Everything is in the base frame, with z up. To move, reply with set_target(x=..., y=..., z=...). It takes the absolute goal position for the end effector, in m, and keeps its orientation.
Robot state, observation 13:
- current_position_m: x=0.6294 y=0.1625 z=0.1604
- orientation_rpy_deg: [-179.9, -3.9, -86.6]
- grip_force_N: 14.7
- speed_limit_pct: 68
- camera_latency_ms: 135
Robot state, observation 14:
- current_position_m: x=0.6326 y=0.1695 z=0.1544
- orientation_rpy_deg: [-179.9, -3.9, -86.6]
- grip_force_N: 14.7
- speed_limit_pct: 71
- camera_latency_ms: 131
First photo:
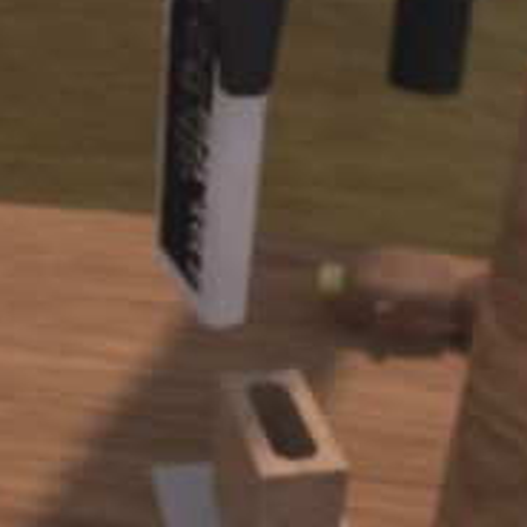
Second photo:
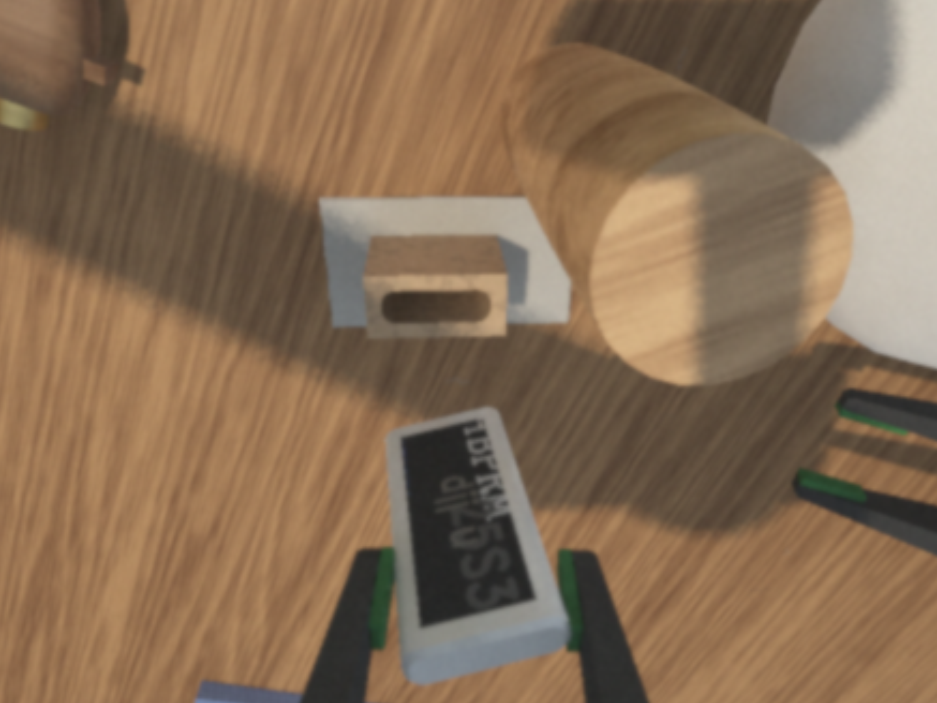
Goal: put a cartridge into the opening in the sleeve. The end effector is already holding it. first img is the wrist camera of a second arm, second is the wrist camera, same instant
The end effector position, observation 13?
x=0.6294 y=0.1625 z=0.1604
